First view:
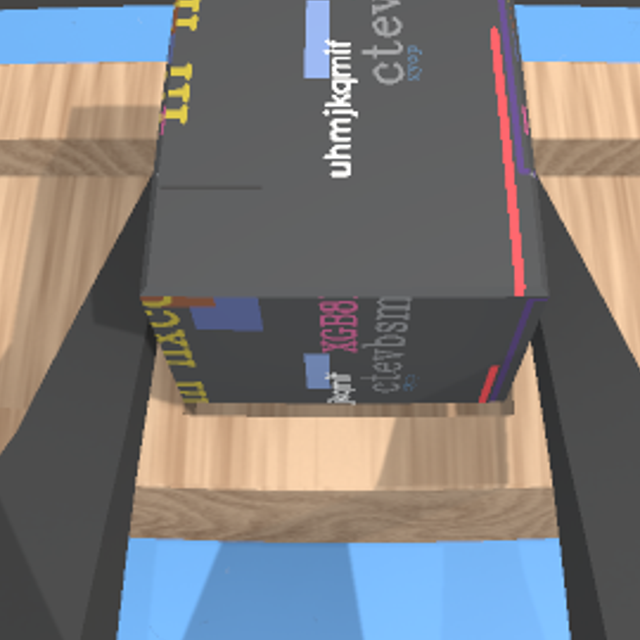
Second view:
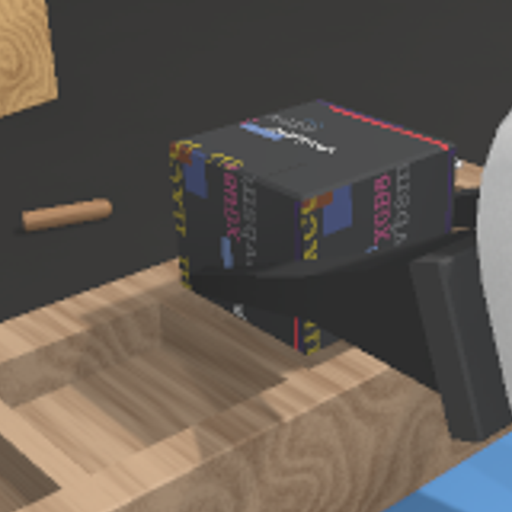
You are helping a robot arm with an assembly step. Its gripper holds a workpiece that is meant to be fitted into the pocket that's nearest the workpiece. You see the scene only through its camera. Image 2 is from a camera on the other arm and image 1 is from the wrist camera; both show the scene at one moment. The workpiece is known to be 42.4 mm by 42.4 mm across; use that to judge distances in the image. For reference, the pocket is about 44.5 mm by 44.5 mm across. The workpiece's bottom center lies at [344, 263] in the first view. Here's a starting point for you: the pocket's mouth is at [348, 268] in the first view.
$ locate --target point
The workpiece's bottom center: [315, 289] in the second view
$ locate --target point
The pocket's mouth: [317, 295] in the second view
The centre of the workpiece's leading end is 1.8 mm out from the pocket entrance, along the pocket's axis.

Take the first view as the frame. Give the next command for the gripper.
It's lined up and straight, so guide it straight in.
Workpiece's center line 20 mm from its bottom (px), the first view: [344, 189]
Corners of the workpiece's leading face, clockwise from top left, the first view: [210, 142], [478, 142], [497, 398], [191, 398]
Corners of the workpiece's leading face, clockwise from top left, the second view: [186, 288], [321, 235], [445, 290], [307, 356]
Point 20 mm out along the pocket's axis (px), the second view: [315, 213]
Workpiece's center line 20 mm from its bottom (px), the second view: [313, 206]
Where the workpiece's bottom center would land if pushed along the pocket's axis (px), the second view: [315, 296]
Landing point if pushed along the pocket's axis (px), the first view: [344, 269]
